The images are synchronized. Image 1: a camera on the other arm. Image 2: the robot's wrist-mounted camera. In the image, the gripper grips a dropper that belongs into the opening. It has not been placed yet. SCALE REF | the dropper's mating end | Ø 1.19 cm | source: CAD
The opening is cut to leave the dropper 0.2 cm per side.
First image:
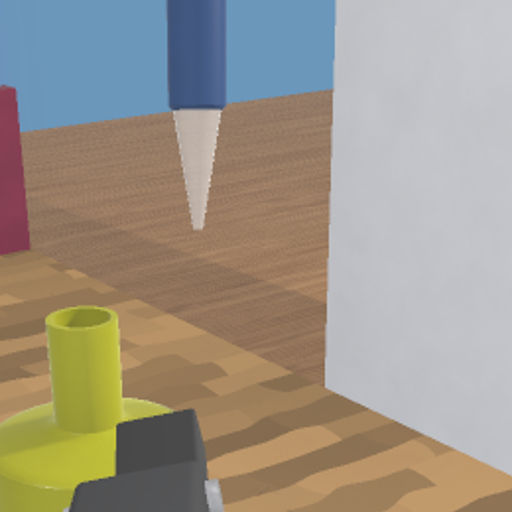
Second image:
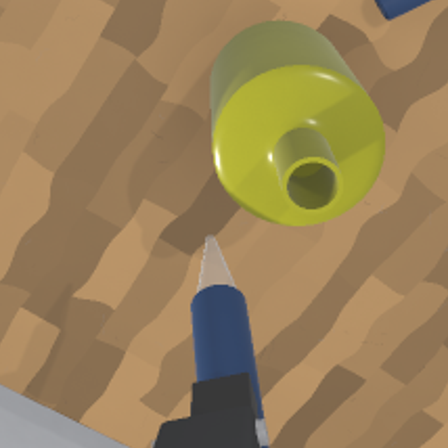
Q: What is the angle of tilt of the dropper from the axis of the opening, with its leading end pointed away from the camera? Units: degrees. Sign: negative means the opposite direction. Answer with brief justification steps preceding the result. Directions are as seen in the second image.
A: If it were straight, the dropper would be seen about 25° from end-on
It's seen about 36° from end-on
Its rear end leans 36 - 25 = 11° away from the camera, so its leading end points toward the camera
Final answer: -11
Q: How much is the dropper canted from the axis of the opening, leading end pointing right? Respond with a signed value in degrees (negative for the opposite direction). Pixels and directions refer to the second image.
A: -1
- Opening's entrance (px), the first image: (81, 317)
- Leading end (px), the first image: (198, 229)
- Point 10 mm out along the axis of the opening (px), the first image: (79, 282)
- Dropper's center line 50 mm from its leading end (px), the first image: (196, 19)
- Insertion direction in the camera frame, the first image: [0.03, 0.89, 0.45]
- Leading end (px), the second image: (210, 238)
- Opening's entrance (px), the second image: (312, 186)
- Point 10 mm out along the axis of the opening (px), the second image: (316, 198)
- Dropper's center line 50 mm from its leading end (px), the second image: (225, 359)
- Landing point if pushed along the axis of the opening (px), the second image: (209, 204)
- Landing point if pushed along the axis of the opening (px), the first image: (200, 322)
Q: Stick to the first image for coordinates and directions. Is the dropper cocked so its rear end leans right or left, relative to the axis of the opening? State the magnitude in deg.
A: Right, 2°
